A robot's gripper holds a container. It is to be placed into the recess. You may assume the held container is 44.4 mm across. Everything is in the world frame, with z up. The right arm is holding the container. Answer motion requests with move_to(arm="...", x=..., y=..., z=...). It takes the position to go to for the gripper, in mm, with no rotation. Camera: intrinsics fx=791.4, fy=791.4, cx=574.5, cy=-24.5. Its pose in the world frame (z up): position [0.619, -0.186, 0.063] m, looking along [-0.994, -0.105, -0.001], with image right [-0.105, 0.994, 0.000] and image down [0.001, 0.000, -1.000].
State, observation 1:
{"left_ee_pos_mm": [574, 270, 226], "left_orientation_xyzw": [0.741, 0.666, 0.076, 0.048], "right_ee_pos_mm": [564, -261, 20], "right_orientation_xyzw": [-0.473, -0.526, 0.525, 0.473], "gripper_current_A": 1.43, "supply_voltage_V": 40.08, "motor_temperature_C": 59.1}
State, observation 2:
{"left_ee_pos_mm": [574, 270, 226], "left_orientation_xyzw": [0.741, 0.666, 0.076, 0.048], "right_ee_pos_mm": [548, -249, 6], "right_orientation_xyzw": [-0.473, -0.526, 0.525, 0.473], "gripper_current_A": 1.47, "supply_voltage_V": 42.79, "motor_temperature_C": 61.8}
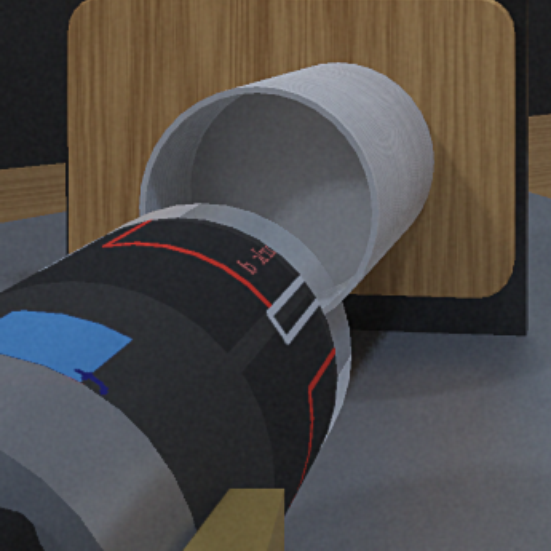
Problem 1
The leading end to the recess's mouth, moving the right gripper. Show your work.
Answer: Now at [548, -249, 6]
Move by [-44, -15, 7]
x: 548 - 44 = 504
y: -249 - 15 = -264
z: 6 + 7 = 13
=> move_to(arm="right", x=504, y=-264, z=13)
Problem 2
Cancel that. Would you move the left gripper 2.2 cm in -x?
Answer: move_to(arm="left", x=552, y=270, z=226)
